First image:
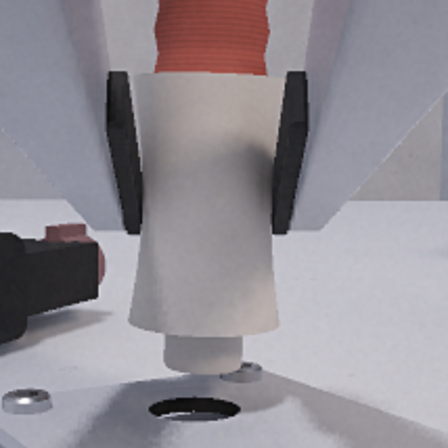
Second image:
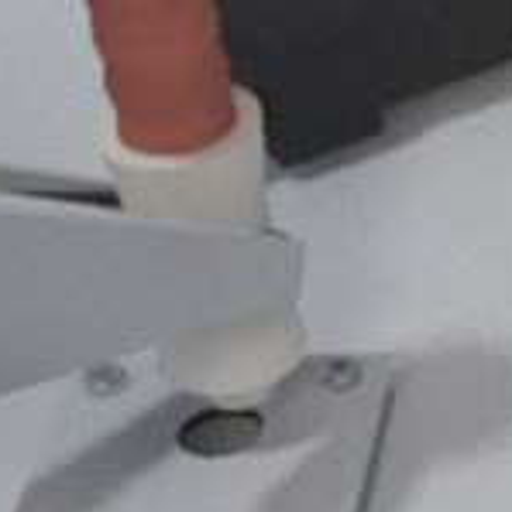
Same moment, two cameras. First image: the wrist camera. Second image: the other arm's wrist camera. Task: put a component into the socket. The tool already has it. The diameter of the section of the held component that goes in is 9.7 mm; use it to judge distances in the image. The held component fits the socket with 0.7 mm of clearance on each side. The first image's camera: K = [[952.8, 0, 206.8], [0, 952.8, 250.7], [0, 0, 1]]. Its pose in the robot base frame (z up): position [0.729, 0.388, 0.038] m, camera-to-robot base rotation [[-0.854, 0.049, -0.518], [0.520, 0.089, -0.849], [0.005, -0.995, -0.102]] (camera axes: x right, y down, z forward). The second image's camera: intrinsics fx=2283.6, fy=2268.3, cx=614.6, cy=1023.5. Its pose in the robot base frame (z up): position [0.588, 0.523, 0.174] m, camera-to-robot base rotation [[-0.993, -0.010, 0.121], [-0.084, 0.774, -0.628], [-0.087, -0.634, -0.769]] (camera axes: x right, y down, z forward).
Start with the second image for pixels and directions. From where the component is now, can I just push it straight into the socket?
No. Shift the component 4 mm left and 2 mm closer to the camera. Then slide it straight in.
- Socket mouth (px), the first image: (194, 408)
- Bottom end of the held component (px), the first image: (202, 365)
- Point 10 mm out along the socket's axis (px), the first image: (195, 326)
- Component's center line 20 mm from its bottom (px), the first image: (207, 204)
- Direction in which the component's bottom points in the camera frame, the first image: [-0.03, 0.99, 0.11]
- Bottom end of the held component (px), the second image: (241, 386)
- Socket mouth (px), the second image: (221, 431)
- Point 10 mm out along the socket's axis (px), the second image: (202, 362)
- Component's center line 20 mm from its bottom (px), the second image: (206, 243)
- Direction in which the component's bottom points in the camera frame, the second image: [0.07, 0.62, 0.78]
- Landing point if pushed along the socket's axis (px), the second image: (248, 415)
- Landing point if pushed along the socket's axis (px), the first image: (202, 400)
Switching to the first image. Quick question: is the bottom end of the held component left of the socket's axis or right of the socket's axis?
Right
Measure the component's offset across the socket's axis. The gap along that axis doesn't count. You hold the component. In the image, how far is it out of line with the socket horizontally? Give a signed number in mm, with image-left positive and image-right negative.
-1 mm
